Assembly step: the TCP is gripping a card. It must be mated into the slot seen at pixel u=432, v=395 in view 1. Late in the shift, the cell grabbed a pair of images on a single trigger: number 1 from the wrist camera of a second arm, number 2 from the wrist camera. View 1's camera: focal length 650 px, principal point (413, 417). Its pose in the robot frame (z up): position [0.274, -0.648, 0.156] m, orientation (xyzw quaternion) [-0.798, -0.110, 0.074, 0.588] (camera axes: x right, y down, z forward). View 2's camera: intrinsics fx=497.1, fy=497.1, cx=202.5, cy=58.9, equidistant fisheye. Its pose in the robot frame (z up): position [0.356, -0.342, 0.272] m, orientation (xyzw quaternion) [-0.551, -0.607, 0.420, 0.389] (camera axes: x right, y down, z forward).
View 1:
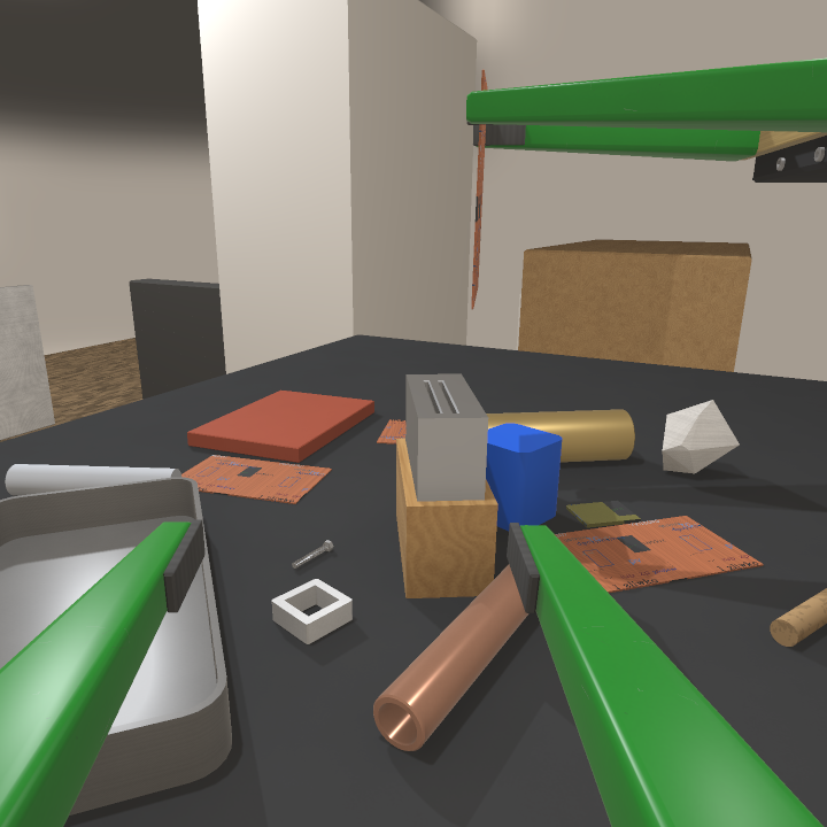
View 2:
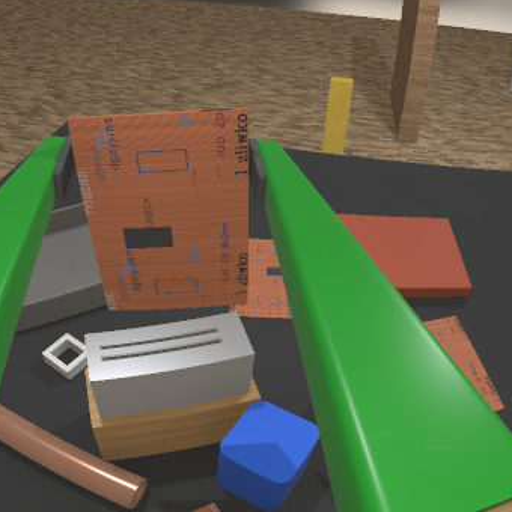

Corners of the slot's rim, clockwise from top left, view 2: (102, 345), (214, 328), (215, 331), (102, 348)
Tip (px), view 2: (178, 308)

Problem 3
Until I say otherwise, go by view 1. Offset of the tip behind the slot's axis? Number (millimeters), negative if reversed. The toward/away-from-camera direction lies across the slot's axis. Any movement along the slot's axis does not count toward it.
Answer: 8
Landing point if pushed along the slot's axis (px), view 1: (471, 391)
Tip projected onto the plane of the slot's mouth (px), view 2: (180, 368)
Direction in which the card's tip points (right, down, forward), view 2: [0.05, 0.93, 0.35]
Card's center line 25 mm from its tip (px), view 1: (477, 239)
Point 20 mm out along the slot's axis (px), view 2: (157, 312)

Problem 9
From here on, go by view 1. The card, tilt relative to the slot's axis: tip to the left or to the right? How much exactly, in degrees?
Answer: 0°
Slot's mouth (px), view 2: (159, 339)
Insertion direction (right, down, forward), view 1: [-0.01, 0.95, 0.30]
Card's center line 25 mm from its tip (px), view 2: (172, 263)
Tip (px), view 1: (474, 297)

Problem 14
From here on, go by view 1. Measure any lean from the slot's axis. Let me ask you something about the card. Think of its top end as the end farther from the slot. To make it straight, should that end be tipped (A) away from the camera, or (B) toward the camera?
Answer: A
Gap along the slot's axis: 43 mm
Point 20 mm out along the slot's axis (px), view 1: (432, 351)

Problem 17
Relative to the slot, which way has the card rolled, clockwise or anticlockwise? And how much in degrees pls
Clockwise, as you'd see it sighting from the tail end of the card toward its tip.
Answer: 12° clockwise
